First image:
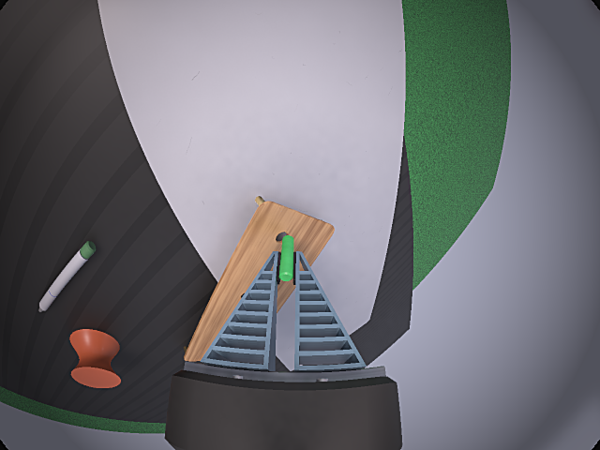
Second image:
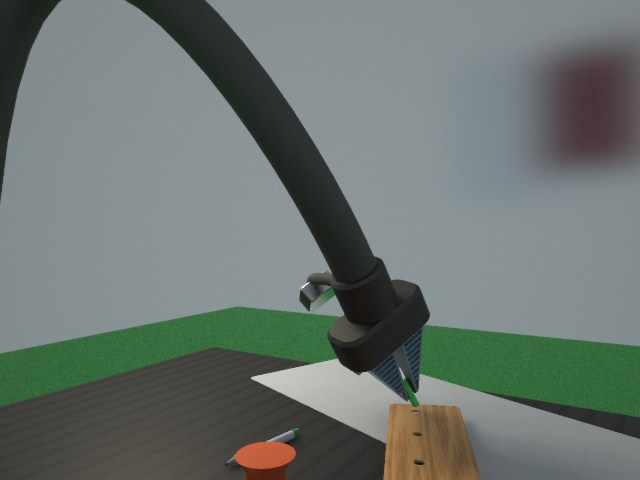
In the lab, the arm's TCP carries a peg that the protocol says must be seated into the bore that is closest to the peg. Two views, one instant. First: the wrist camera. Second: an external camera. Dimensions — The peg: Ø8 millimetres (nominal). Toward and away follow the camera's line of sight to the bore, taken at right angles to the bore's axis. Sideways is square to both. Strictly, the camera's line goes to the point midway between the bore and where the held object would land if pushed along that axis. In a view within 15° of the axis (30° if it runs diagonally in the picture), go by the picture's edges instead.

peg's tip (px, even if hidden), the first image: (288, 239)
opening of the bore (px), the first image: (282, 237)
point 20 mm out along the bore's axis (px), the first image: (296, 255)
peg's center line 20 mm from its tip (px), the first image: (287, 259)
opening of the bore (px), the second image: (416, 411)
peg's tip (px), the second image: (416, 405)
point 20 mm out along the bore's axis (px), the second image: (415, 392)
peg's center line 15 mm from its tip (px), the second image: (410, 394)
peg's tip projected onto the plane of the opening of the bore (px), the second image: (416, 410)
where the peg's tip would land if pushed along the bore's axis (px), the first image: (284, 234)
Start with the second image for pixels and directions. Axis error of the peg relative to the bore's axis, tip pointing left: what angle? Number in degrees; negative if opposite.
-25
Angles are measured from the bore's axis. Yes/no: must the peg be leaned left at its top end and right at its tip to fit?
no
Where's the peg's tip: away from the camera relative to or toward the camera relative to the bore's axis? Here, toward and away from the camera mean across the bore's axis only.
away
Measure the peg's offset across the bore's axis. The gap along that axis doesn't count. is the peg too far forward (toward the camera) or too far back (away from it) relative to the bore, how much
too far back, 3 mm
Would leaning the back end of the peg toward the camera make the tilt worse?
Yes
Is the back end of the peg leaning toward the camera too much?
Yes
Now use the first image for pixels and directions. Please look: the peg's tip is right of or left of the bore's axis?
right
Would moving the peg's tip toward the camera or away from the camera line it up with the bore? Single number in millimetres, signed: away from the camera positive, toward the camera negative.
1
